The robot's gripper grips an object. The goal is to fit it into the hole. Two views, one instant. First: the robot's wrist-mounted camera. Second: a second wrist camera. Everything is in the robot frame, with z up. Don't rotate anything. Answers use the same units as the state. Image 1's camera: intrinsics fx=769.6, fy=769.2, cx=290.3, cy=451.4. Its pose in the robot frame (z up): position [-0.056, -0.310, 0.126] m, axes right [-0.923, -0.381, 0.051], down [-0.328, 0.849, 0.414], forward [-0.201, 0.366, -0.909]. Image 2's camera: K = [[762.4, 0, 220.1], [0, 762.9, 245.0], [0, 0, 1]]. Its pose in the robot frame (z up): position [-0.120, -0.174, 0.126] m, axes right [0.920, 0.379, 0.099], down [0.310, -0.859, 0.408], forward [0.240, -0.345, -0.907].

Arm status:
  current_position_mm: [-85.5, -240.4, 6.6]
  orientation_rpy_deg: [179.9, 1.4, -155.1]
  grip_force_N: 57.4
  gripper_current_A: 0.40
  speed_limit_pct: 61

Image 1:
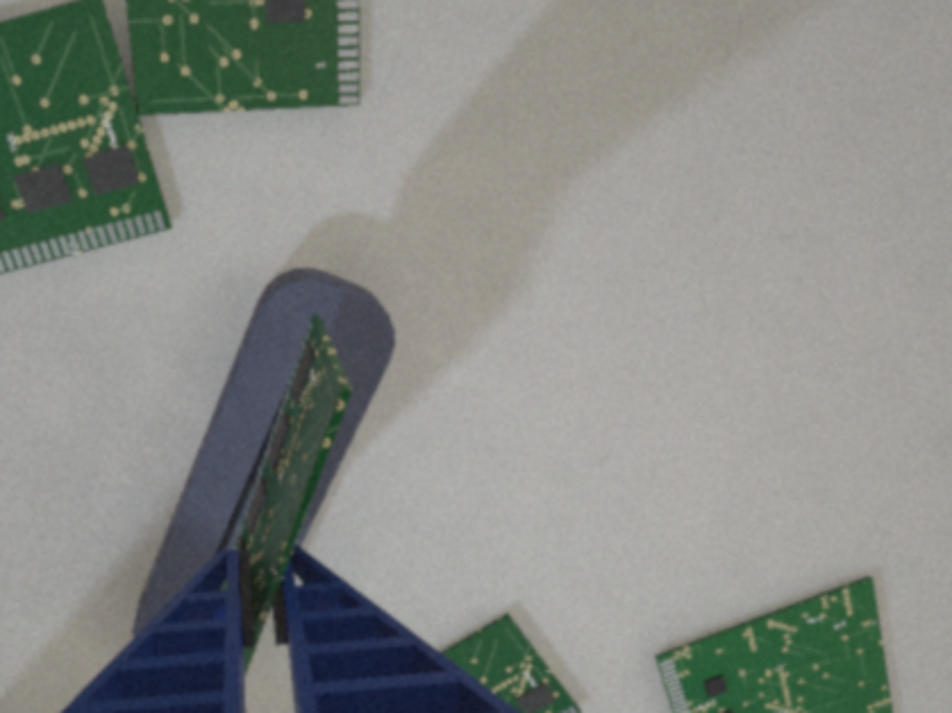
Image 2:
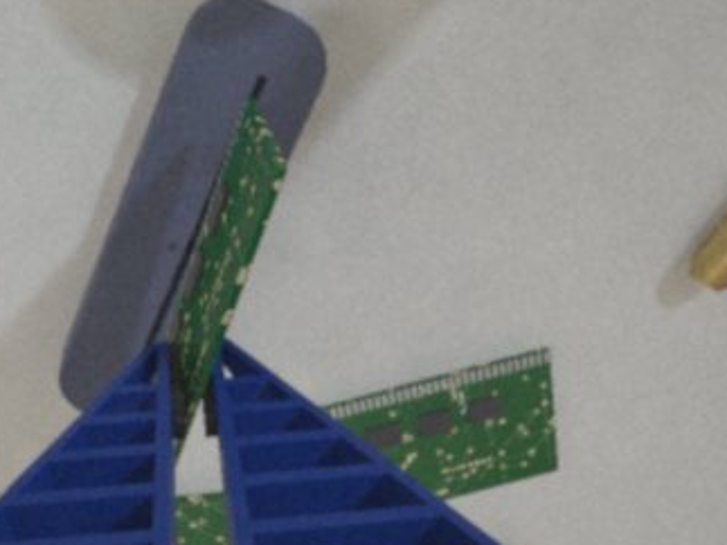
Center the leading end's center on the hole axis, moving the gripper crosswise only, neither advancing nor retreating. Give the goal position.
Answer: [-85.4, -237.5, 6.6]

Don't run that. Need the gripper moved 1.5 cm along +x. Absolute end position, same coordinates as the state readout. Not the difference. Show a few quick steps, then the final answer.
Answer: Now at [-85.5, -240.4, 6.6]
Move by [15.0, 0.0, 0.0]
x: -85.5 + 15.0 = -70.5
y: -240.4 + 0.0 = -240.4
z: 6.6 + 0.0 = 6.6
=> [-70.5, -240.4, 6.6]
